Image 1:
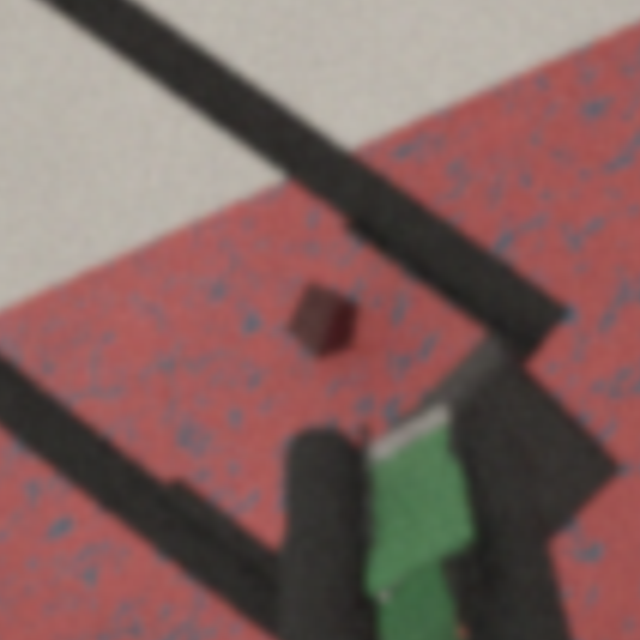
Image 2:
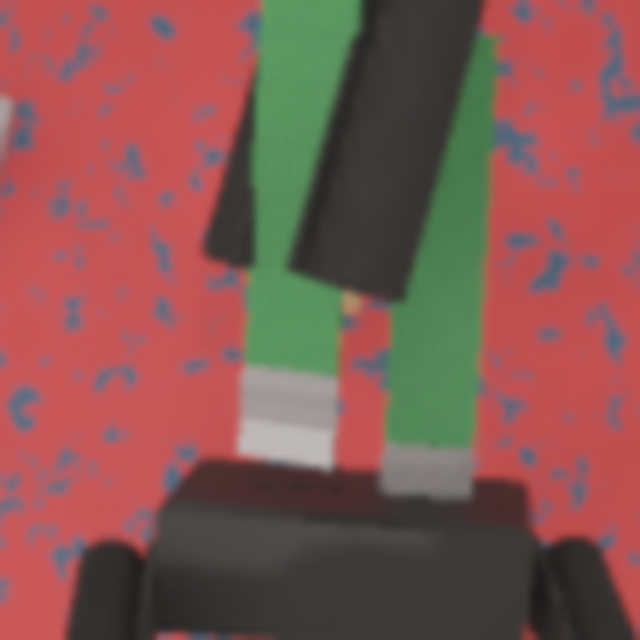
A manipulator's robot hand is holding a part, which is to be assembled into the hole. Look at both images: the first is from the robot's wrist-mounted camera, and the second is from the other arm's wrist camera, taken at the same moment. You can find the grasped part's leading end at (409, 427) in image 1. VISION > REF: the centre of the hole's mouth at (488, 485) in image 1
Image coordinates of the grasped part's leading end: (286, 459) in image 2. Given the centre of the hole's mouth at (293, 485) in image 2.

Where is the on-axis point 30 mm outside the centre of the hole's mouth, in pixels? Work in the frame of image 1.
(518, 558)
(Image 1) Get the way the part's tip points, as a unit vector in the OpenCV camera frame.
[0.02, -0.10, 0.99]
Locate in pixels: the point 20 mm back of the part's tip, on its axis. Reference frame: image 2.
(295, 278)
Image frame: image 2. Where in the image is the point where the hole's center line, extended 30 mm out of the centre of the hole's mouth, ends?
(305, 235)
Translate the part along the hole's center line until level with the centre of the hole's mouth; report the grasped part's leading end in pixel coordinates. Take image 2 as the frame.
(283, 518)
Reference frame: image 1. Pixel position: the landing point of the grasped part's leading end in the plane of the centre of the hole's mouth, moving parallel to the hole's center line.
(406, 415)
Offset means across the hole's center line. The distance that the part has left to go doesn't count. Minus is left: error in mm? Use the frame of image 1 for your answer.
-7.3 mm
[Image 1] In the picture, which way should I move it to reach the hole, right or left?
right
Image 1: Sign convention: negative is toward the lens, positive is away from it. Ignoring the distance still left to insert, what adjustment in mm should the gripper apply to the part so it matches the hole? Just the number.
13.1
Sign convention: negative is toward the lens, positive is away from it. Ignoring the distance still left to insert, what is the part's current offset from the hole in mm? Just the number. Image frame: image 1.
-13.1
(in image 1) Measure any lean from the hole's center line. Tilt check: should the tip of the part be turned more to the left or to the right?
left
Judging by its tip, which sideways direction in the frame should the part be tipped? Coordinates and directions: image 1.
Left
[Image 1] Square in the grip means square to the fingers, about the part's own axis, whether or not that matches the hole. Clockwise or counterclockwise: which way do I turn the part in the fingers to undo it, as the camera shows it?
clockwise
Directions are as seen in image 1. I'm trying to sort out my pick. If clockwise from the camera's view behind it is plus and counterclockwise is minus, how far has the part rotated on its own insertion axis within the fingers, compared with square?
-31°
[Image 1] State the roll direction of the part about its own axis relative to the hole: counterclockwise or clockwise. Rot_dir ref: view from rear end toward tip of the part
clockwise
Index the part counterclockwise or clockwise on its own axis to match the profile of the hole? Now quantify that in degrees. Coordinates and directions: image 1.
14° counterclockwise
